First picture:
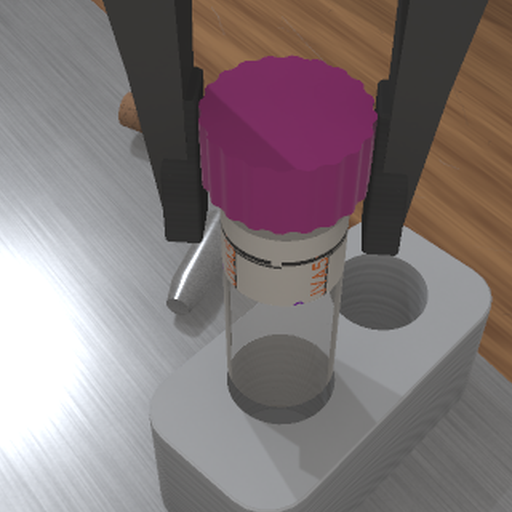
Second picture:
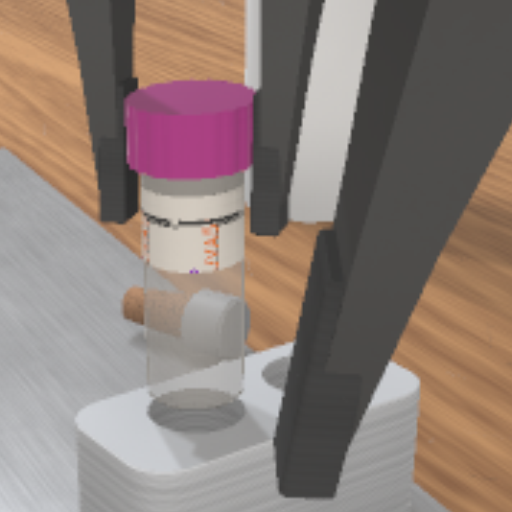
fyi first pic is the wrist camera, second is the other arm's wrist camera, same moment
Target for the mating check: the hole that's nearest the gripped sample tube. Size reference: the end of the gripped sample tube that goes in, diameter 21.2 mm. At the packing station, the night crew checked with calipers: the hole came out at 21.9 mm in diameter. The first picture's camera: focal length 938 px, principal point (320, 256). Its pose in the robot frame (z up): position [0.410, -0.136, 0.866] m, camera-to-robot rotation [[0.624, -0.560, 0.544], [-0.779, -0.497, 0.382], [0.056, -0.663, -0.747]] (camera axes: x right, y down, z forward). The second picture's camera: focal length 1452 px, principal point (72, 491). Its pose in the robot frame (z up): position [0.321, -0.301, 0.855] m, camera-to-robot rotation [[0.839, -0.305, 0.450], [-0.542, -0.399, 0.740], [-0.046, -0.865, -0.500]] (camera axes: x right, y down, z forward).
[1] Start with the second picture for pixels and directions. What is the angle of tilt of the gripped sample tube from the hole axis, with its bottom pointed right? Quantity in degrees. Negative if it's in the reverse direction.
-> 0.5

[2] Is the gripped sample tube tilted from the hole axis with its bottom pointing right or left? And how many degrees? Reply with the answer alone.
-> 0.5 degrees right

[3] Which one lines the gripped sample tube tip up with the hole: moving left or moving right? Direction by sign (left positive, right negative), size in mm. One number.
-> 0

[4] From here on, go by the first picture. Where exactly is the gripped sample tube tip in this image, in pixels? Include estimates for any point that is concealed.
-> (280, 364)

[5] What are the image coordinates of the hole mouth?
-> (281, 377)

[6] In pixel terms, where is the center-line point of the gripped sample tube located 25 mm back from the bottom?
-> (282, 284)

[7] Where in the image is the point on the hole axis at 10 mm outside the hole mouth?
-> (282, 348)

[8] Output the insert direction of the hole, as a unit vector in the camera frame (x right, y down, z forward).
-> [-0.06, 0.66, 0.75]

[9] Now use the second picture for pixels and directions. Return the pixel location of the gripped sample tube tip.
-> (195, 390)

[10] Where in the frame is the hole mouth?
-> (196, 410)

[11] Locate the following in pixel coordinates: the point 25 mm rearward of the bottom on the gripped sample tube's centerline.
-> (194, 285)

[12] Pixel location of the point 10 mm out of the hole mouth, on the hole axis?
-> (196, 369)

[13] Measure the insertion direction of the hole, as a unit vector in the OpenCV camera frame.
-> [0.05, 0.86, 0.50]

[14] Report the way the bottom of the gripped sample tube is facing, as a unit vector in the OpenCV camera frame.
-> [0.06, 0.86, 0.50]

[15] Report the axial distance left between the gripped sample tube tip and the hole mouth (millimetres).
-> 5

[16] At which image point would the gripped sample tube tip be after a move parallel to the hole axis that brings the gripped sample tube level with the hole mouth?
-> (195, 409)

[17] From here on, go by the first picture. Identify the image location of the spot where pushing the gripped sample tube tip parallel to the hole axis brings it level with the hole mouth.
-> (280, 377)

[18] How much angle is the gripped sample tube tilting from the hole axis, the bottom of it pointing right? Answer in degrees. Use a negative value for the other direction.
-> 0.5

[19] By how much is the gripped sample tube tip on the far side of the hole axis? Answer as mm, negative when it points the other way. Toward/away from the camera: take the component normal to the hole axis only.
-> 0
